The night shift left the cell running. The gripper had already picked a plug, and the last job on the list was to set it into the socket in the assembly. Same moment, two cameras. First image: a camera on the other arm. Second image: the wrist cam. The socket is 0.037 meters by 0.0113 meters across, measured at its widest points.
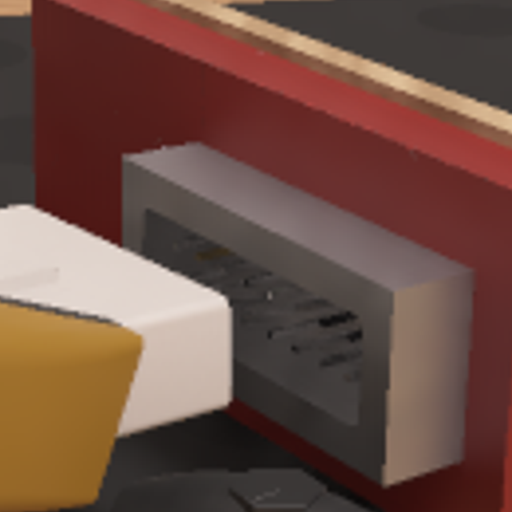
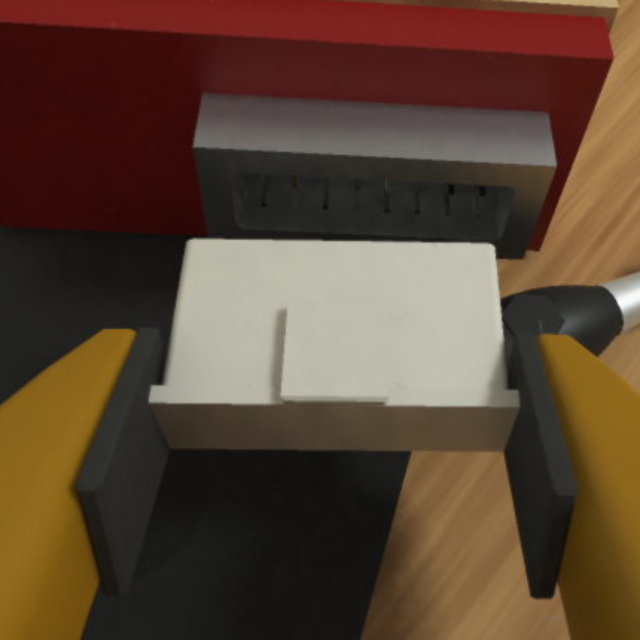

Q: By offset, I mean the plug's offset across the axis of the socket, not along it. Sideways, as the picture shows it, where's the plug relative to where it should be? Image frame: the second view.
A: Too far left

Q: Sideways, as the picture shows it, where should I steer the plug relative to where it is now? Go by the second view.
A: Further right

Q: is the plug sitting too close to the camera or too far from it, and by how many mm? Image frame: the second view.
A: too close to the camera, 2.7 mm

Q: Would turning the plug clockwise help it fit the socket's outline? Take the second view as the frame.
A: Yes.

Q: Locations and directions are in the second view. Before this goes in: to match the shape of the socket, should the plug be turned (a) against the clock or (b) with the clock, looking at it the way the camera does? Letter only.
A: b

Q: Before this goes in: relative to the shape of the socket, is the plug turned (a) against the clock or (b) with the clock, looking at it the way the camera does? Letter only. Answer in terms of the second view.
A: a
